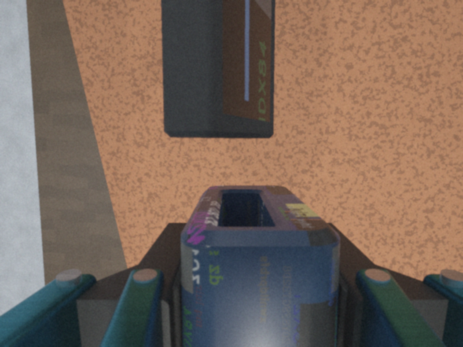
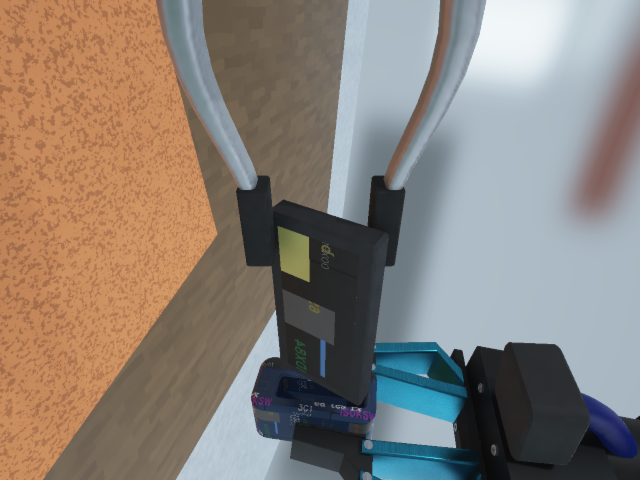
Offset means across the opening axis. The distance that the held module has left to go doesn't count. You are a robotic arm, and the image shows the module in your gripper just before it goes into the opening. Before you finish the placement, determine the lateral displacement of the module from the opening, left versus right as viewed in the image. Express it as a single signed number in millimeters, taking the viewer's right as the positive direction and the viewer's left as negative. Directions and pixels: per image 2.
+1.1 mm

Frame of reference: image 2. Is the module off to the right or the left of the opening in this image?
The right

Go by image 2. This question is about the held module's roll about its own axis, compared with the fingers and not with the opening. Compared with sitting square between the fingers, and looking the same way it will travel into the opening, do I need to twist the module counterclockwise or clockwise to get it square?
counterclockwise

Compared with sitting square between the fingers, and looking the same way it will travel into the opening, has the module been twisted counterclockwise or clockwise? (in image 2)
clockwise

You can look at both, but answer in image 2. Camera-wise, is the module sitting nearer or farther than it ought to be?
nearer

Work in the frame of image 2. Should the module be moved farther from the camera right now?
Yes

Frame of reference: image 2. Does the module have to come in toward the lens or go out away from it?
out

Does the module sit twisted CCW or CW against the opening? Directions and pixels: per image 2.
It sits twisted 23° CW.

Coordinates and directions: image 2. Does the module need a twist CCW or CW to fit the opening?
It needs a 23° twist CCW.

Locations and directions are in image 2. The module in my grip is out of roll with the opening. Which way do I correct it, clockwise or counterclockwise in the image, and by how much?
Counterclockwise, by 23°.
